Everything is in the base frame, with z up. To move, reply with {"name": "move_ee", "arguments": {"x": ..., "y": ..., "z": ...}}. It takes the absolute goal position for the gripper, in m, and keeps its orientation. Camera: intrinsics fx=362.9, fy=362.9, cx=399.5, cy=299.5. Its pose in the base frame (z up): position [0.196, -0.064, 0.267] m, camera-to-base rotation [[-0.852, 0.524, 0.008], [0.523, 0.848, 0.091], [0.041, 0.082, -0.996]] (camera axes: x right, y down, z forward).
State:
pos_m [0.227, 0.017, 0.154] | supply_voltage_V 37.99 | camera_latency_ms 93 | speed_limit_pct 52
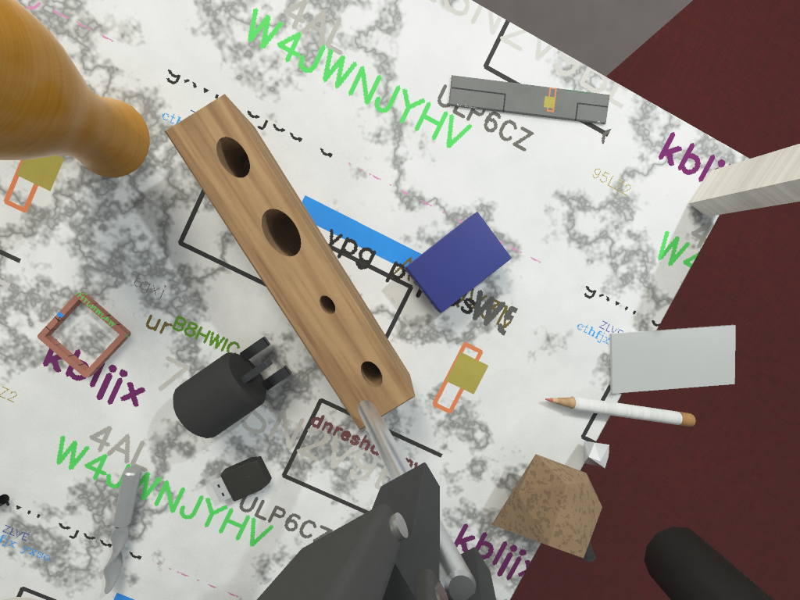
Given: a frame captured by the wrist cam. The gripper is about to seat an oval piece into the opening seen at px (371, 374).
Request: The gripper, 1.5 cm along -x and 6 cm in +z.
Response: {"name": "move_ee", "arguments": {"x": 0.212, "y": 0.017, "z": 0.214}}
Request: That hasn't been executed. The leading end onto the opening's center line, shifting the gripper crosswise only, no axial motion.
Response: {"name": "move_ee", "arguments": {"x": 0.217, "y": 0.005, "z": 0.154}}
